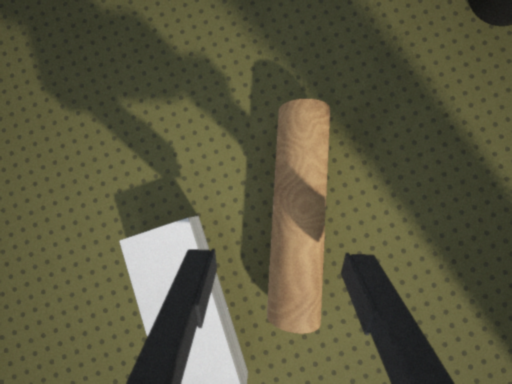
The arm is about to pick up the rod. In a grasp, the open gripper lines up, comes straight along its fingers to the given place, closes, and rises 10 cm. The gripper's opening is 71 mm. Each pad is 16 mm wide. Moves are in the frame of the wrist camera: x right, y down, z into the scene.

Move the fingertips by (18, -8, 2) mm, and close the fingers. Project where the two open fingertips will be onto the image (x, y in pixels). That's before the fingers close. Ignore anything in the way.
(247, 244) and (373, 247)

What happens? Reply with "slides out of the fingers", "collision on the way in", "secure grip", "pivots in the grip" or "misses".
misses

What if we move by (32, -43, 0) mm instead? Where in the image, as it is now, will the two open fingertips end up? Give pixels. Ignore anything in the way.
(272, 182) and (399, 185)

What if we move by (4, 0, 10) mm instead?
(226, 254) and (343, 257)

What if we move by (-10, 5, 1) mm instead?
(199, 266) and (324, 270)
